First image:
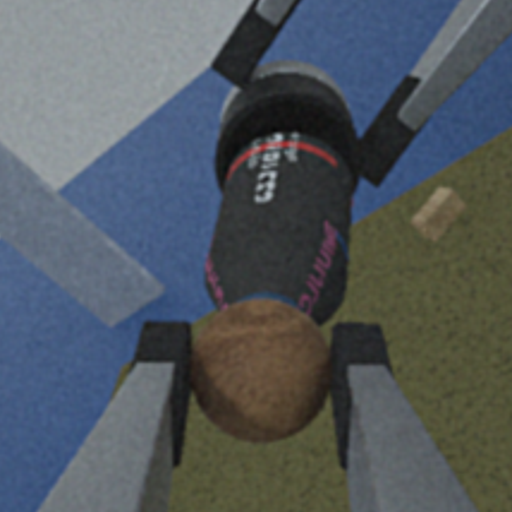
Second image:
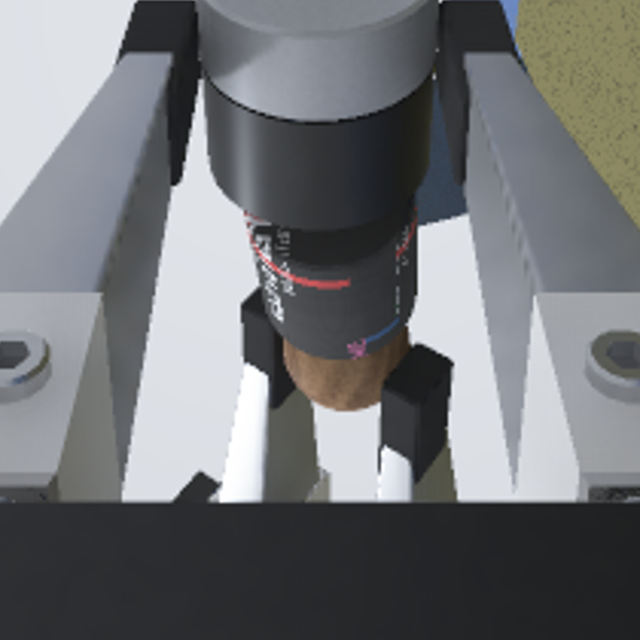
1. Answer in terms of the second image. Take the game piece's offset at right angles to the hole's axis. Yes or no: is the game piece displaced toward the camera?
No
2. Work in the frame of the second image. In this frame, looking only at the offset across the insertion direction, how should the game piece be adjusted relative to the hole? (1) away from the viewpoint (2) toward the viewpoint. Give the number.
2
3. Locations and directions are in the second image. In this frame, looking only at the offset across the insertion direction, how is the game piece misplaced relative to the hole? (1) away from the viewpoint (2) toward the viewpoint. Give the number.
1
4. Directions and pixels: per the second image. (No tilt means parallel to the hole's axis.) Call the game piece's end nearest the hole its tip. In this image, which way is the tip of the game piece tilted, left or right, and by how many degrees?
Left, 3 degrees
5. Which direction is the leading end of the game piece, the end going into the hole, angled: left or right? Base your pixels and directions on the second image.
left
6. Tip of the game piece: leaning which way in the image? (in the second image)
Left
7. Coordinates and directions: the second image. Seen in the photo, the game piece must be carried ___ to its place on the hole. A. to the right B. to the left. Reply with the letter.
B
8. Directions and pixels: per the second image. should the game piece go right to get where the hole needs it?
no
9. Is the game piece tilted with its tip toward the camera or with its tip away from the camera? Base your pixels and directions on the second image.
It's tilted 15° with its tip toward the camera.
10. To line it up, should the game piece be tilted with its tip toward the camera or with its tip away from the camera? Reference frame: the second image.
Tilt it 15° with its tip away from the camera.
